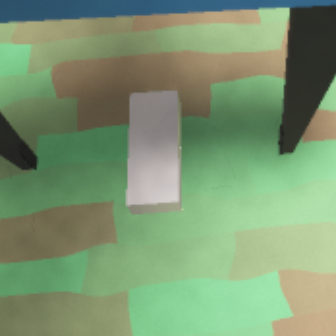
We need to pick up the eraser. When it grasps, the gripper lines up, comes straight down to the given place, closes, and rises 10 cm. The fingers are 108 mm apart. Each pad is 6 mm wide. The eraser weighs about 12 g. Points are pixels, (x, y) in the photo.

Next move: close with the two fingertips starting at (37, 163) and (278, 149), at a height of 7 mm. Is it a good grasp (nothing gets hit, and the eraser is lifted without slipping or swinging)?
Yes.
